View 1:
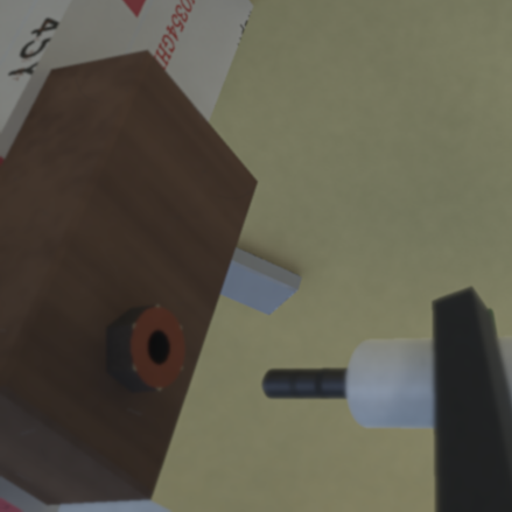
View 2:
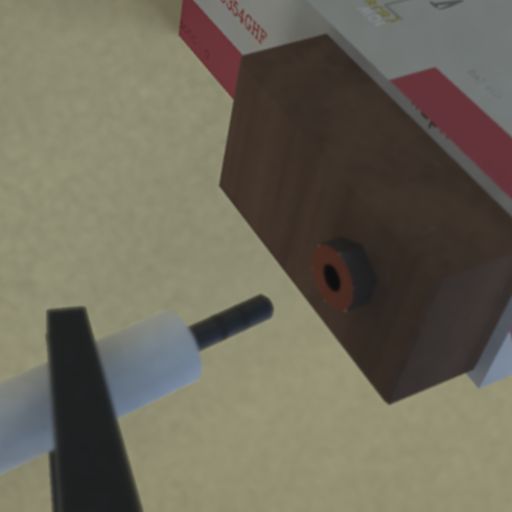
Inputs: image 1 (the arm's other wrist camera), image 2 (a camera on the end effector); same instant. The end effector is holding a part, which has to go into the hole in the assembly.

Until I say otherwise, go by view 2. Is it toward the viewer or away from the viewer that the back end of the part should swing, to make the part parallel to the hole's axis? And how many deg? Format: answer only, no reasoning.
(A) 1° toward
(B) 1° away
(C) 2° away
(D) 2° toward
C
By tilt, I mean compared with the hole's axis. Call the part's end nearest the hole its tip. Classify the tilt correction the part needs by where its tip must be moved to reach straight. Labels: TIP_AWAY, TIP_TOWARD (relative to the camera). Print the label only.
TIP_TOWARD
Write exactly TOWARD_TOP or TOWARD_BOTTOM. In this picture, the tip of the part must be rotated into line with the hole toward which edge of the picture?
TOWARD_BOTTOM
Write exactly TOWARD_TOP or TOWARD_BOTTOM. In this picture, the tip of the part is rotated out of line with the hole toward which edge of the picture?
TOWARD_TOP
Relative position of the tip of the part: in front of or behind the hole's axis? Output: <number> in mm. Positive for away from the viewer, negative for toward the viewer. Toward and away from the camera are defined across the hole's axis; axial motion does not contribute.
-5.8
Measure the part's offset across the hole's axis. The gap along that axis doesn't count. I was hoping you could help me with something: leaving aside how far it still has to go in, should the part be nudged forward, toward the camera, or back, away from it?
back
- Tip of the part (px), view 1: (268, 383)
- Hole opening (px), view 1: (158, 347)
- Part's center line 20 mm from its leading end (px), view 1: (415, 383)
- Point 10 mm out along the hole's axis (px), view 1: (228, 340)
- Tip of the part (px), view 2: (268, 304)
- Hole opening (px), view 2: (332, 277)
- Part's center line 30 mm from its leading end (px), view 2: (70, 395)
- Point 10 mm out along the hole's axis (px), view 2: (272, 298)
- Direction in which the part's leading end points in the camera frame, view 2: [0.86, -0.34, 0.38]
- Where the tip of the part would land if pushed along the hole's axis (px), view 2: (353, 274)
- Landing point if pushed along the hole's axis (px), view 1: (171, 392)
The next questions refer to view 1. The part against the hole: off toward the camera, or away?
away
